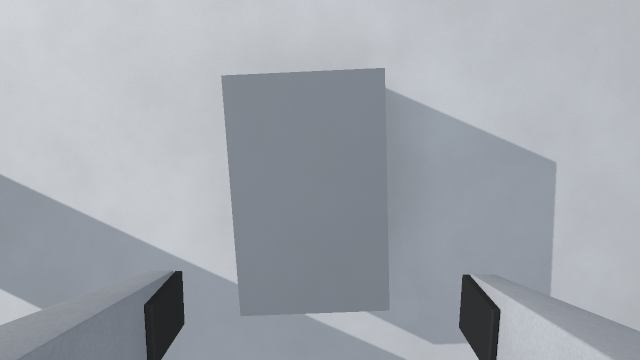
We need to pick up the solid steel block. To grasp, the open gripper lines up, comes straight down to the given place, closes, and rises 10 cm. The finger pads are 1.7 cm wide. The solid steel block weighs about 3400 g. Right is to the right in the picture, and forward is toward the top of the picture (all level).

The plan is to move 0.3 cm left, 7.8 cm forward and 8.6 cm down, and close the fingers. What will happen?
It slips out of the fingers as they lift.

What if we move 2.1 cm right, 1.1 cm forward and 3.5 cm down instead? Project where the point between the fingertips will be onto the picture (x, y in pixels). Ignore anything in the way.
[376, 231]
